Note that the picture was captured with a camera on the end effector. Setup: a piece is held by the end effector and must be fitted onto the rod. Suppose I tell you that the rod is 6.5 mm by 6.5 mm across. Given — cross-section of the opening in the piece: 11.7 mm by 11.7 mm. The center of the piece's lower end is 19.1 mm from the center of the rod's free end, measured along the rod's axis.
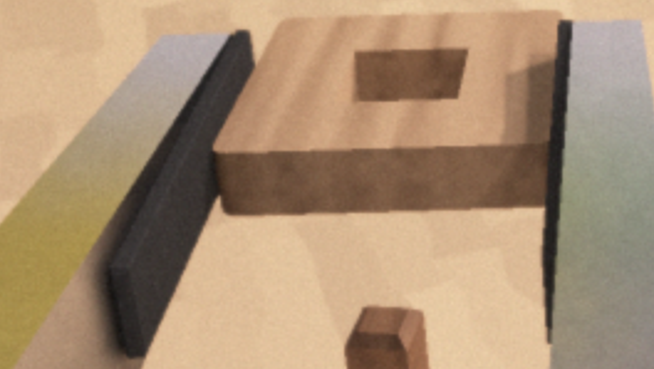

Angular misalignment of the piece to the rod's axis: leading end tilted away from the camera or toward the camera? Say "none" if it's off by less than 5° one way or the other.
none

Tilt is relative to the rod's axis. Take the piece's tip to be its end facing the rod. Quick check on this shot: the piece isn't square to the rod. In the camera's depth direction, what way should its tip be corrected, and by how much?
Away from the camera, 2°

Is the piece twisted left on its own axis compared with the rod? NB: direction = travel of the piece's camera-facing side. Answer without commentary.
No

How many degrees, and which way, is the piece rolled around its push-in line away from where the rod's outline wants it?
8° counterclockwise.

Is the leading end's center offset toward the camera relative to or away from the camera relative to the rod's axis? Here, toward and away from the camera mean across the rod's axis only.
Away

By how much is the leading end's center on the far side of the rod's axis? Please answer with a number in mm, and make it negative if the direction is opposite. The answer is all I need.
+3.3

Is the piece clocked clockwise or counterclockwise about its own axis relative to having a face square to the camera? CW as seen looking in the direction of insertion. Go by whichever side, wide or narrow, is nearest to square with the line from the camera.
Clockwise
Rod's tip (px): (383, 319)
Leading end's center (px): (409, 134)
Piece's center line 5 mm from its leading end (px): (405, 89)
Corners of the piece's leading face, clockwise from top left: (288, 73), (566, 65), (556, 209), (218, 219)
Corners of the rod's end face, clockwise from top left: (369, 305), (409, 308), (398, 334), (356, 331)
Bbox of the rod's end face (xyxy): [356, 305, 409, 334]
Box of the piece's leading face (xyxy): [218, 65, 566, 219]
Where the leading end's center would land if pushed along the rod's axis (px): (425, 294)
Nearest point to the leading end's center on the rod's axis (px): (364, 157)
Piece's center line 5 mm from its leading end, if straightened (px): (404, 90)
